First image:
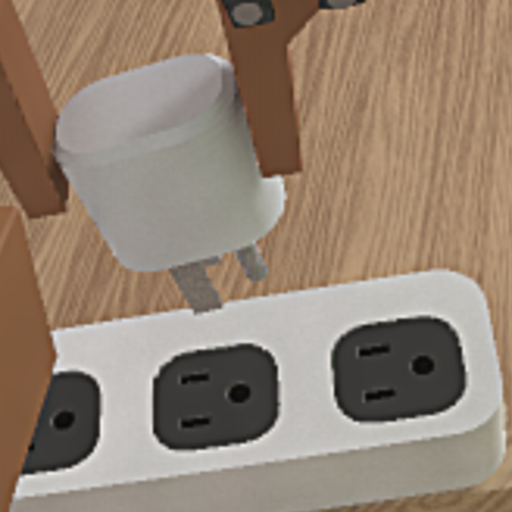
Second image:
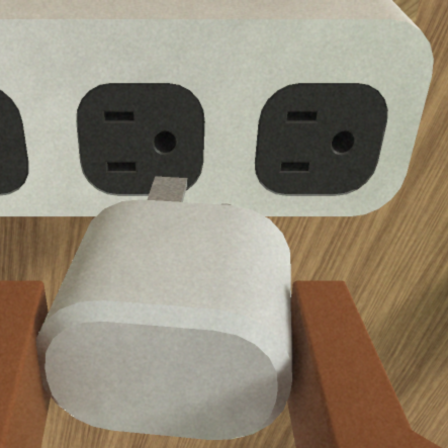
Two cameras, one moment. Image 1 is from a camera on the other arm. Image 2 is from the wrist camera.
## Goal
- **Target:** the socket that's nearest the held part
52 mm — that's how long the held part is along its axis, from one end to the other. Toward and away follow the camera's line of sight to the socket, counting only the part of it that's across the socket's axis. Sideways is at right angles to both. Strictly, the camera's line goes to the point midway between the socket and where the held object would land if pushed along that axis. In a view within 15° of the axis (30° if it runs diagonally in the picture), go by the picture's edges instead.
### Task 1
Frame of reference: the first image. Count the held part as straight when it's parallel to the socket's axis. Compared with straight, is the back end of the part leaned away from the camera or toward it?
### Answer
Away from the camera
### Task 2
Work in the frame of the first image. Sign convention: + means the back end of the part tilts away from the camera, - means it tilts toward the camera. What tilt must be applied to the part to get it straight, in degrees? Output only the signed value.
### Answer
-4
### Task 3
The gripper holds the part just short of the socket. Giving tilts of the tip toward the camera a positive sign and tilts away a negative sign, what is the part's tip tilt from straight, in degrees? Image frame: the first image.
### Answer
+4°
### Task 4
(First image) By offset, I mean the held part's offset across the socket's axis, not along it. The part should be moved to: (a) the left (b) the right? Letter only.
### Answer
a
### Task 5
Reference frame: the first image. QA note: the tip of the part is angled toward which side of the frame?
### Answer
Right
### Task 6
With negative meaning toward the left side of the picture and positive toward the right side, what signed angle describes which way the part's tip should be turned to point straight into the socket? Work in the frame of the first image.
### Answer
-7°
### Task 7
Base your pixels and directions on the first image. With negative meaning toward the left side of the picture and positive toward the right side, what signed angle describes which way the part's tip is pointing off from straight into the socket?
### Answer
+7°
